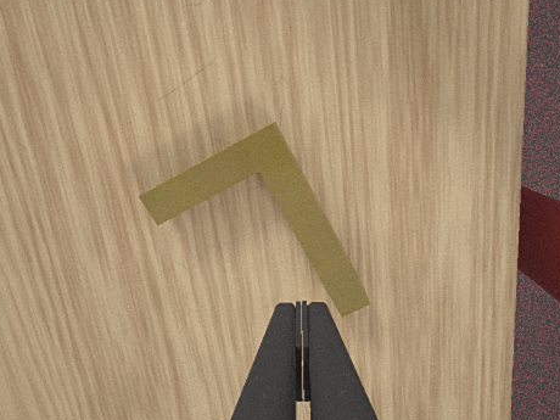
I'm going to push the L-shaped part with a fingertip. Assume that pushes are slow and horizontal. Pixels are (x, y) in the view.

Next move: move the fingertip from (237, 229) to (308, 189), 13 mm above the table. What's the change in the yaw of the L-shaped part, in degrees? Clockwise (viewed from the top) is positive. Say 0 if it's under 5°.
0
